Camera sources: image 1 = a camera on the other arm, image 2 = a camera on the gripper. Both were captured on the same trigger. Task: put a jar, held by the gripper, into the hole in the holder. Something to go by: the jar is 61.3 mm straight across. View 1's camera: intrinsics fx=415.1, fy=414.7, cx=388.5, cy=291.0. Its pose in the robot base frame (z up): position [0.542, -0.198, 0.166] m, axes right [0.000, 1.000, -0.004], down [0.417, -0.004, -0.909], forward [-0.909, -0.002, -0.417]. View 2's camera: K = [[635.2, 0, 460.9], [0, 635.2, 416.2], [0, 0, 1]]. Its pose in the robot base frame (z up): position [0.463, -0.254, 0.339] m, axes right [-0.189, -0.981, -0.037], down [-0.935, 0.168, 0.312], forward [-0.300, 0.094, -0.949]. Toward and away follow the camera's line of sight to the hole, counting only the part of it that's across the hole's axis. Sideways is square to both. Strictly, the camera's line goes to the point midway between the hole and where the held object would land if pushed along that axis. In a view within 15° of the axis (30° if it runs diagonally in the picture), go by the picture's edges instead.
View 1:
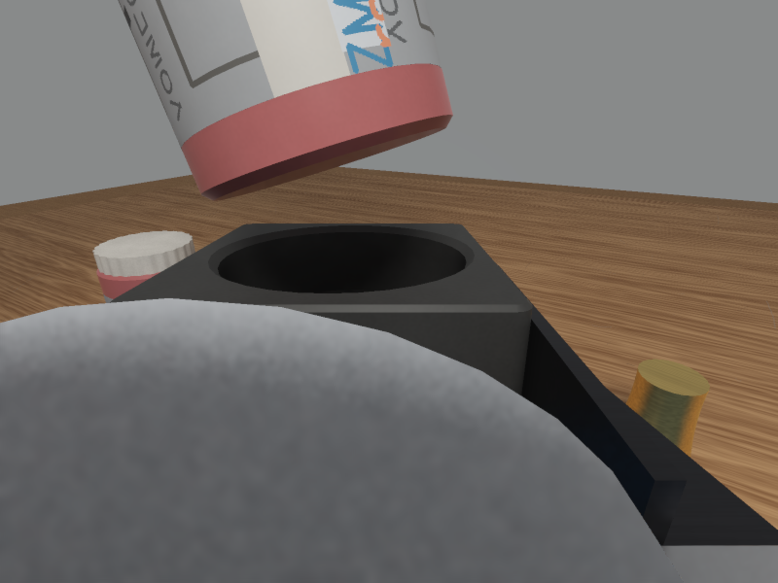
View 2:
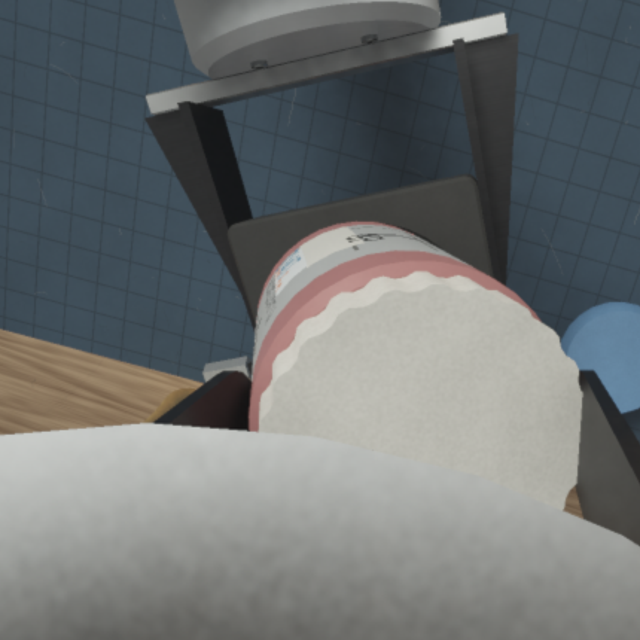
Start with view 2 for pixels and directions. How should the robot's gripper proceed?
Swing the jar's rear end 14° to the left and 10° further from the camera, pivoting on its leading end. Shift the jar 4.0 mm to the right and 6.7 mm further from the camera. Then push it straight in.
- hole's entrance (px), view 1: [345, 249]
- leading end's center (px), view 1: [331, 165]
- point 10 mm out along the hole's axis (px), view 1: [343, 213]
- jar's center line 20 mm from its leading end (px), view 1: [303, 78]
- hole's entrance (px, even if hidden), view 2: [376, 332]
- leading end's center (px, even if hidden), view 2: [364, 327]
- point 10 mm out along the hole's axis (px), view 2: [372, 340]
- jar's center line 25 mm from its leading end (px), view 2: [377, 350]
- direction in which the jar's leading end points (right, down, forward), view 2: [-0.27, -0.37, 0.89]
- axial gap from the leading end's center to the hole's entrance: 23.1 mm
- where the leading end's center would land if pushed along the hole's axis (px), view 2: [376, 309]
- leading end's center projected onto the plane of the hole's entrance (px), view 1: [335, 256]
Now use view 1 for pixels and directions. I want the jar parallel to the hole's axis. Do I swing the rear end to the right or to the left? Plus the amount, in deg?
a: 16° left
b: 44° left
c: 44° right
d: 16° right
d
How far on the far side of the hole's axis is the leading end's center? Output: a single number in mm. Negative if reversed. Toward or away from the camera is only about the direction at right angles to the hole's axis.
-7.3
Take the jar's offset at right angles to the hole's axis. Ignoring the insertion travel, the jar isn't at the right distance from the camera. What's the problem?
It's too close to the camera.
